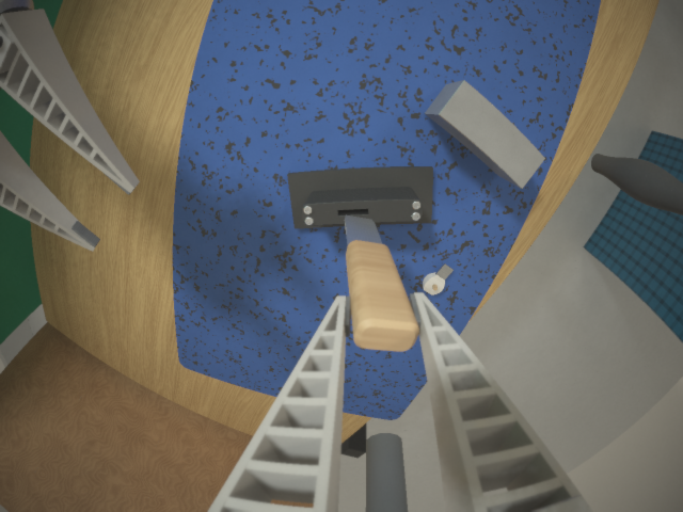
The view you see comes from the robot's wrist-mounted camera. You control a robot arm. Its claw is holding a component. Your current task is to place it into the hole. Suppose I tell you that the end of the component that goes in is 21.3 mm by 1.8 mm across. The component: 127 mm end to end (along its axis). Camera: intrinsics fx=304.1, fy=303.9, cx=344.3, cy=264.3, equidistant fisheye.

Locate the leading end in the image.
(358, 217)

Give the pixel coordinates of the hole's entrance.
(353, 212)

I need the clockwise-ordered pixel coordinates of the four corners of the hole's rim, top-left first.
(337, 210), (368, 209), (368, 214), (338, 215)

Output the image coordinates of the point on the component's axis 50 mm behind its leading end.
(365, 247)

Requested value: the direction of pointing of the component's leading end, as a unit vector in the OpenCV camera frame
[-0.04, -0.47, 0.88]

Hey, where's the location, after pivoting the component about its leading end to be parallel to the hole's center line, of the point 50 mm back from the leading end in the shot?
(358, 247)

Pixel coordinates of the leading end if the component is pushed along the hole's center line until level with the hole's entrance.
(358, 208)

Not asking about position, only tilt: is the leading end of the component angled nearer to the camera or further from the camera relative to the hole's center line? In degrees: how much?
Further, 0.4°

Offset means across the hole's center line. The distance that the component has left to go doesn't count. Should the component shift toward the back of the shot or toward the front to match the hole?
Toward the back

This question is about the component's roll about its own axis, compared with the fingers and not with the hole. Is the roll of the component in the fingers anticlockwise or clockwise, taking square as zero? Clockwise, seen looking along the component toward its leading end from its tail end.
Clockwise

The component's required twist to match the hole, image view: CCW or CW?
CCW

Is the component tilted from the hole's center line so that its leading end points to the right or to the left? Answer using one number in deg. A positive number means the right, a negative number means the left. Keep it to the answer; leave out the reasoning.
-4.7

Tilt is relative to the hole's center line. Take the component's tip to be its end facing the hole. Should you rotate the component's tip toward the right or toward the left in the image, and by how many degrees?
Toward the right, 4.7°
